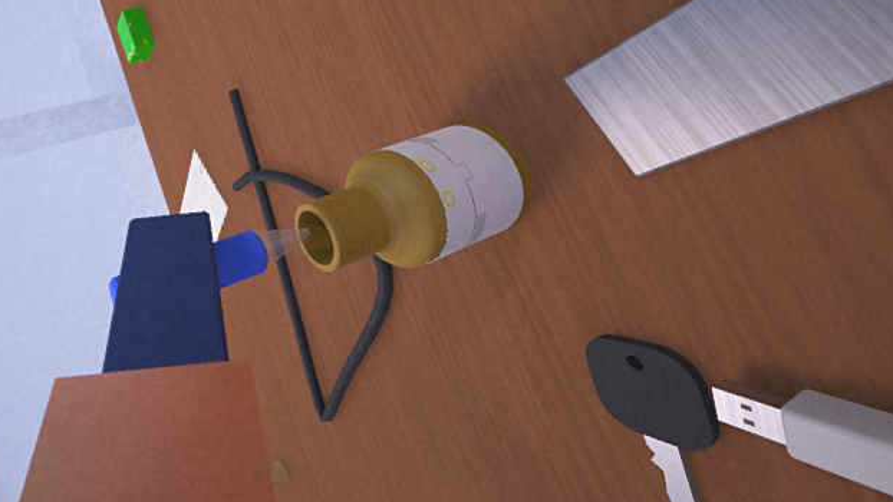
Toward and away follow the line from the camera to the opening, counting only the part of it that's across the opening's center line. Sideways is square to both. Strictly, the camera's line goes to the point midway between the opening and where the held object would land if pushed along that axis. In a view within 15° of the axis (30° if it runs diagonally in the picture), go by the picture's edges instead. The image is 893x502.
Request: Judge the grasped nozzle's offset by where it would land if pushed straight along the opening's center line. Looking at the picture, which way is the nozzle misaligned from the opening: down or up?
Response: Up
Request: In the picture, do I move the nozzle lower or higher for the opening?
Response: Move it lower in the picture.
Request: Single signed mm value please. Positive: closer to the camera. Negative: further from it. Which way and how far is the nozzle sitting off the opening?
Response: 1.4
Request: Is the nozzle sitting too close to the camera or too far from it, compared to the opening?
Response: Too close
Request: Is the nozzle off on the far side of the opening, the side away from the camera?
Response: No
